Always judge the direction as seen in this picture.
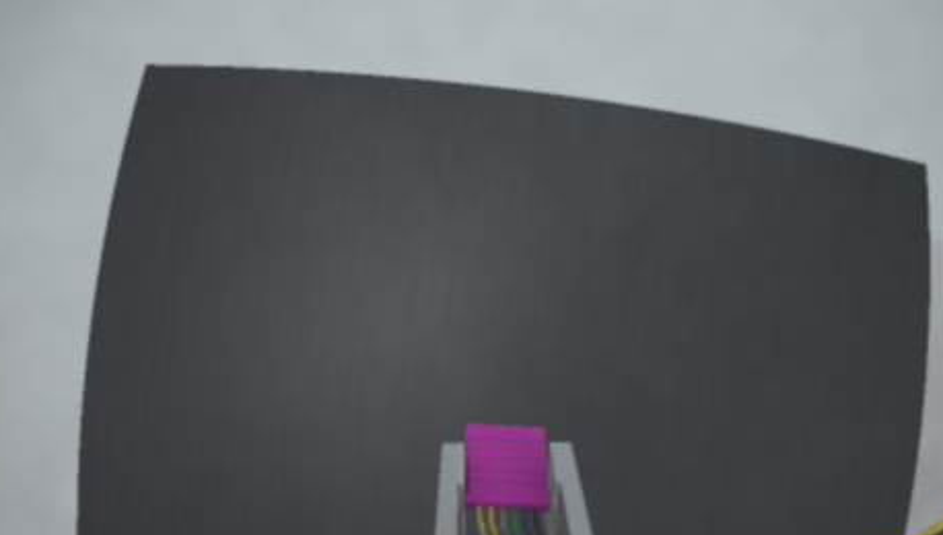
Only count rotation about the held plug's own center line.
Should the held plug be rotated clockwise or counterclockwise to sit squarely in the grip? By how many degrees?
9° counterclockwise
